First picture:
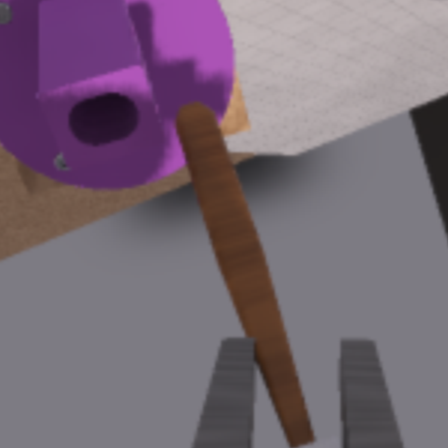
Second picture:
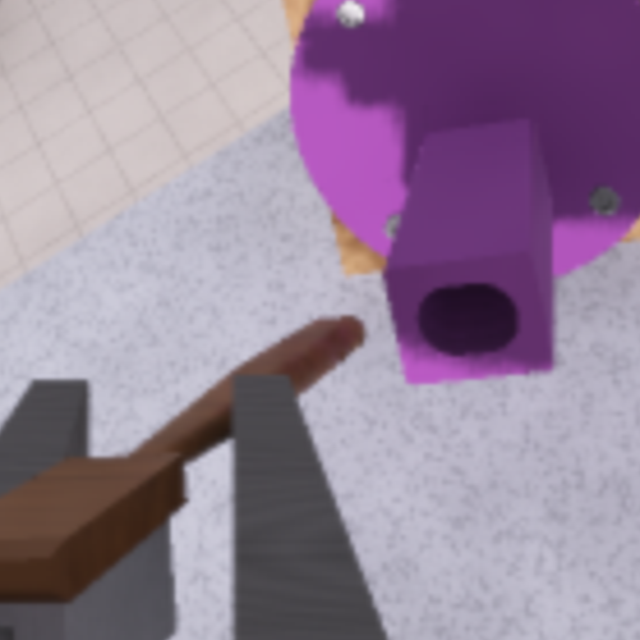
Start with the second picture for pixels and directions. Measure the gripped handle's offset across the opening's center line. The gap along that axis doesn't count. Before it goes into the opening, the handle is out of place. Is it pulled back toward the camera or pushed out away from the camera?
Pushed out

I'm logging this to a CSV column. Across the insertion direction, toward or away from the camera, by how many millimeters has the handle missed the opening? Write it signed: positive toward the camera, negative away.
-6.2

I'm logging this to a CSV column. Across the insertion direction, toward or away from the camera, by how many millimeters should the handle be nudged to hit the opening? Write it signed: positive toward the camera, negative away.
6.2

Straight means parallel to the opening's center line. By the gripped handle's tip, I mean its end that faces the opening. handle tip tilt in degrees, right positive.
7

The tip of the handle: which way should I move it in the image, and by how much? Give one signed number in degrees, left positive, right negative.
7°

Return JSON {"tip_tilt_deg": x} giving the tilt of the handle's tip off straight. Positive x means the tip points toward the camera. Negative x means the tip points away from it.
{"tip_tilt_deg": -16}

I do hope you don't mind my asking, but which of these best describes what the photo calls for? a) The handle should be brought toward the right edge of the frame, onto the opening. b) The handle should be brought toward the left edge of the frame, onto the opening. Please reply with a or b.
a

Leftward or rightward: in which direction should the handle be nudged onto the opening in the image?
Rightward

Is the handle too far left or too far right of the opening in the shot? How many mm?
Left, 18.0 mm
